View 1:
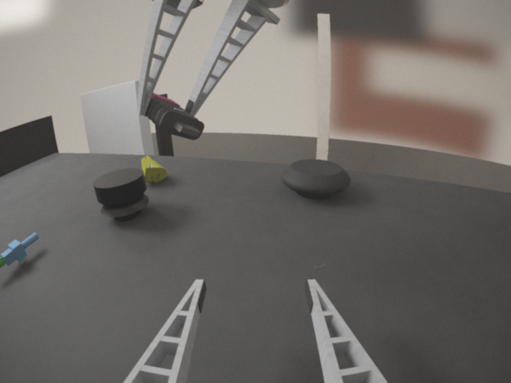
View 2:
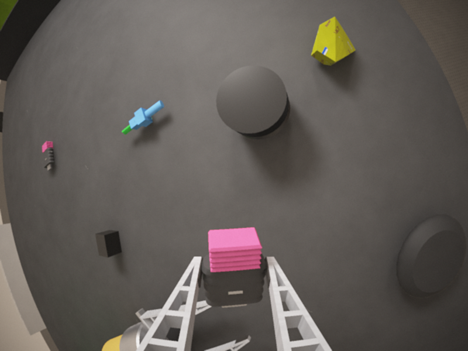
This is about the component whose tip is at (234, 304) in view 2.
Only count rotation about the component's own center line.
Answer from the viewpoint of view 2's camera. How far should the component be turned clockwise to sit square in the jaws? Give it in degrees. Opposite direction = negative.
7
